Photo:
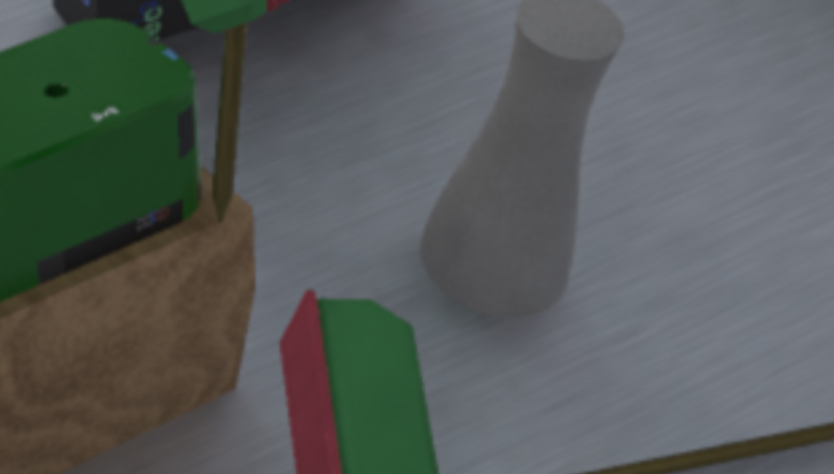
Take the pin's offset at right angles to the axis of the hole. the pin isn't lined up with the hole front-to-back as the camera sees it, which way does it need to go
back, away from the camera
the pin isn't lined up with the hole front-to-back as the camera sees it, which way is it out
forward, toward the camera
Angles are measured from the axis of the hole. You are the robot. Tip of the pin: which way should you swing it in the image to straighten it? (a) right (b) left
a
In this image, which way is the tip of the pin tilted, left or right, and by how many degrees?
Left, 7.2 degrees
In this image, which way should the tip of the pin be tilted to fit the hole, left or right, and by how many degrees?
Right, 7.2 degrees
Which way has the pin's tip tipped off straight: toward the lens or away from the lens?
Toward the lens, by 12.0°.
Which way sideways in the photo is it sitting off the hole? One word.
right
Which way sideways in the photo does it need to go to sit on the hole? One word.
left
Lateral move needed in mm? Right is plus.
-19 mm
